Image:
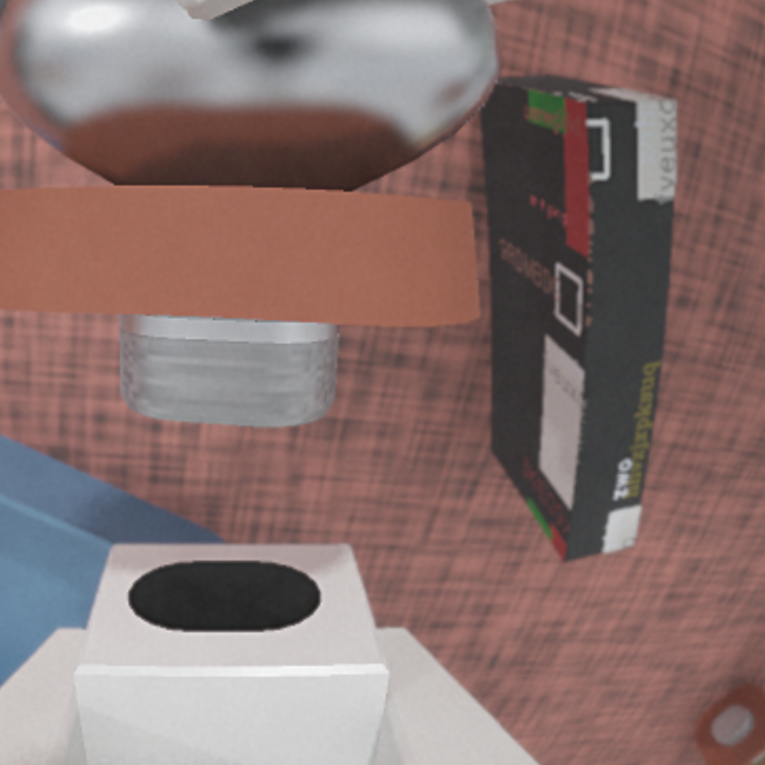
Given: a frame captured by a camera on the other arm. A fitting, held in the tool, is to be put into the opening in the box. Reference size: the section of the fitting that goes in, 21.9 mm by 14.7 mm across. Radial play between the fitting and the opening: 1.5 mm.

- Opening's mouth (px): (224, 593)
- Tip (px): (226, 402)
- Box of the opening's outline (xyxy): [127, 560, 321, 632]
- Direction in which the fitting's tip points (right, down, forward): [-0.02, 0.93, 0.38]
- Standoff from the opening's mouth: 28 mm
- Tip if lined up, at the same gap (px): (222, 381)
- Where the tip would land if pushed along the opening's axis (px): (228, 630)
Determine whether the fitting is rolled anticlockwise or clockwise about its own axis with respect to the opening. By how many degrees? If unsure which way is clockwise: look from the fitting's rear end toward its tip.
Clockwise, 8°
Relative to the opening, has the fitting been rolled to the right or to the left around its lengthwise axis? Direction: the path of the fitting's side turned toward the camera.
Left
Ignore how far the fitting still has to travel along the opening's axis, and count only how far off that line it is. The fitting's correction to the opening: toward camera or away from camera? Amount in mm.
Away from camera, 9 mm.
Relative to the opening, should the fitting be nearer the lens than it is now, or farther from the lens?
Farther
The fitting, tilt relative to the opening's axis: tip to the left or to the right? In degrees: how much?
Left, 2°
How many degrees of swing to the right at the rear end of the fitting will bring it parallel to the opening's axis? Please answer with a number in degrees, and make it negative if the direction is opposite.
-2
